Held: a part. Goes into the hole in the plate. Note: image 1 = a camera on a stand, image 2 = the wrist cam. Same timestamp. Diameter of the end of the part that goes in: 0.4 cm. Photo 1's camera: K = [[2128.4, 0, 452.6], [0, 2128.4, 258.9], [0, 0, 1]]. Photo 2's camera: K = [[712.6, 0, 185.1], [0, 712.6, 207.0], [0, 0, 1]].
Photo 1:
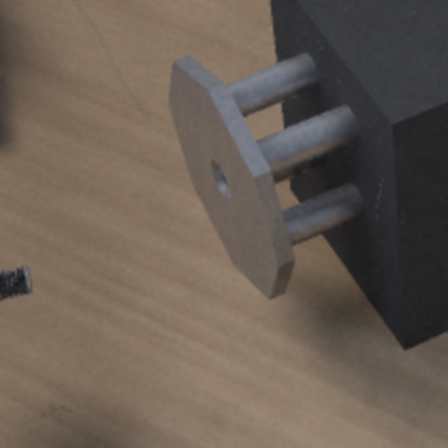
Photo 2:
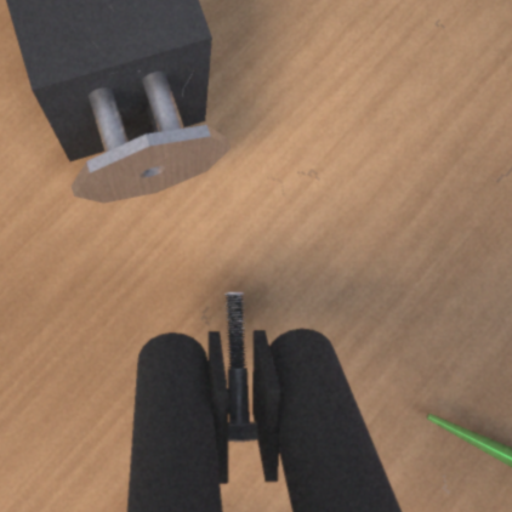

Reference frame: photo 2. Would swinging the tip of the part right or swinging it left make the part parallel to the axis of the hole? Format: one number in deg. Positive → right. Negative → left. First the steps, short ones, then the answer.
Tip at (234, 292)
20 mm back along its center line: (238, 399)
If it were straight, that would be at (268, 395)
The difference has a component of 29.7 px left
At about 5.34 px/mm, that's 29.7 / 5.34 = 5.6 mm
Its rear end leans asin(5.6 / 20) = 16° that way, so its tip points right
Answer: -16
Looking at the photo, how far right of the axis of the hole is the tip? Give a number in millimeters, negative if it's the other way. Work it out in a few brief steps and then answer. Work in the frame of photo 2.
Tip at (234, 292), hole at (152, 172)
Gap along the axis ≈ 29.4 mm
Pushed straight in, it lands at (187, 154)
Its miss has a component of 39.0 px right
Scale that way ≈ 4.88 px/mm
Offset = 39.0 / 4.88 = 8.0 mm
Answer: 8.0
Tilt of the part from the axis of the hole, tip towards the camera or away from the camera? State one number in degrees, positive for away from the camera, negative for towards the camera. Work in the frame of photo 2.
-2
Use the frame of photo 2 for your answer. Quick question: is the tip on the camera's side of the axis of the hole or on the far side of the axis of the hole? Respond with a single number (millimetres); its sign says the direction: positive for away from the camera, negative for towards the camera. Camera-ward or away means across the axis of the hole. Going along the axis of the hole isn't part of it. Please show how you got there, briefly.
Photo 2: tip at (234, 292), hole at (152, 172)
Photo 1: tip at (30, 279), hole at (220, 179)
Let g be the gap along the axis, d the offset away from photo 2's camera, and s the offset to the right in photo 2
s ≈ 8.0 mm
In photo 2 it looks 27.0 mm out along the axis: 0.96 g + 0.28 d - 0.01 s = 27.0
In photo 1 it looks 2.5 mm across the axis (down is positive): 0.72 d + 0.7 s = 2.5
Solving: g = 29.5 mm, d = -4.3 mm
Answer: -4.3
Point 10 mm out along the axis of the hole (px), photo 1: (151, 207)
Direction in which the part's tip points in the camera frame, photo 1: [0.97, -0.22, 0.10]
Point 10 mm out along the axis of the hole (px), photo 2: (166, 216)
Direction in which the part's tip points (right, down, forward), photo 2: [-0.03, -0.98, 0.18]
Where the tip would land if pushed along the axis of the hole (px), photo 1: (242, 191)
